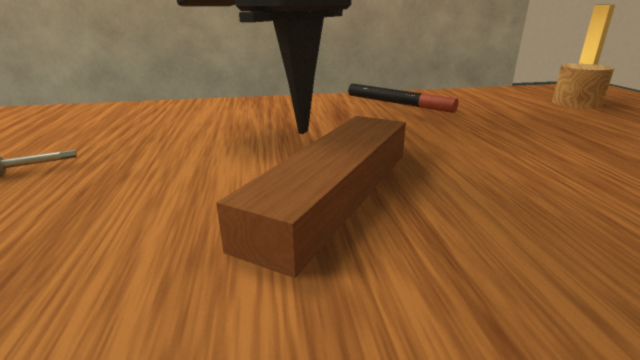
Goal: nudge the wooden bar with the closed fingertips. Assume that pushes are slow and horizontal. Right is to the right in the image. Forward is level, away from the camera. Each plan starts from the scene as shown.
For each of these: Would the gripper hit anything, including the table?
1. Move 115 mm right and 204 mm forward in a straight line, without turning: Yes.
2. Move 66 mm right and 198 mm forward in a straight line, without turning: Yes.
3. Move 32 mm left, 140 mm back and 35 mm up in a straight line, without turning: No.
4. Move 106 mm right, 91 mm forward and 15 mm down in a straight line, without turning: Yes.
